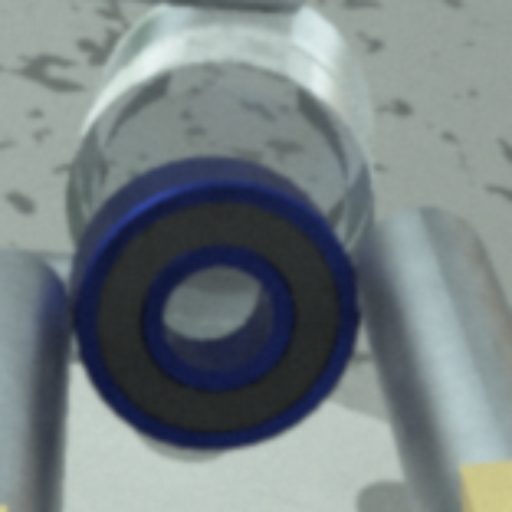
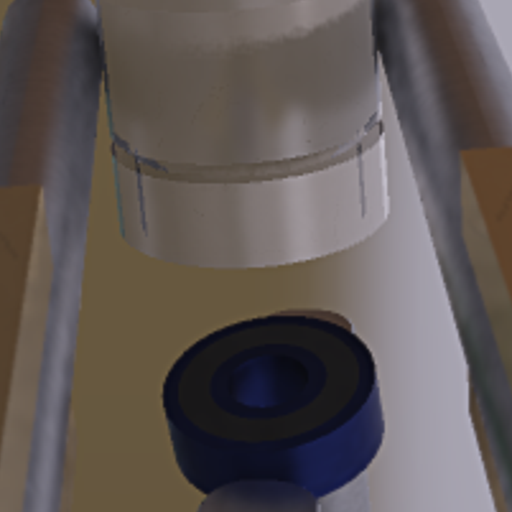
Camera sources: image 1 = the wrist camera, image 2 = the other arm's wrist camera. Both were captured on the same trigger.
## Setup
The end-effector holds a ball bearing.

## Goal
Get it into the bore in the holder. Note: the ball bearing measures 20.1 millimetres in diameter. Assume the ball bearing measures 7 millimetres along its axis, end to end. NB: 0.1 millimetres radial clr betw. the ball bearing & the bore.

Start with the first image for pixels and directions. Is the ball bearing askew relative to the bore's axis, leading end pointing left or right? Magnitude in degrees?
10° left

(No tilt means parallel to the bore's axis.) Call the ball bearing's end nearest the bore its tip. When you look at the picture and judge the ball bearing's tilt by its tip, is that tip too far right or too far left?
The tip is too far left.

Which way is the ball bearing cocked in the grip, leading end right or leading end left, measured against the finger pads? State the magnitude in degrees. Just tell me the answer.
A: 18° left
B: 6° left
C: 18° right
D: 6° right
B

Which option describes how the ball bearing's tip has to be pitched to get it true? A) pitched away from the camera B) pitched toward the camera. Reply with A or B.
B

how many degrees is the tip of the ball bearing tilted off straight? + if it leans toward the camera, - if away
-5°
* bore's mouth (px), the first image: (218, 208)
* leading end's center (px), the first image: (206, 289)
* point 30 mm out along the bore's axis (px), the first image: (194, 367)
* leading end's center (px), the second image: (267, 380)
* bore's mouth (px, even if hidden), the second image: (253, 213)
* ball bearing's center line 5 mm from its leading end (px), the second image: (276, 422)
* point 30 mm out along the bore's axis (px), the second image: (279, 508)
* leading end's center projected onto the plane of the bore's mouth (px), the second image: (253, 213)
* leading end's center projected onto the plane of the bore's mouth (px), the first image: (218, 208)
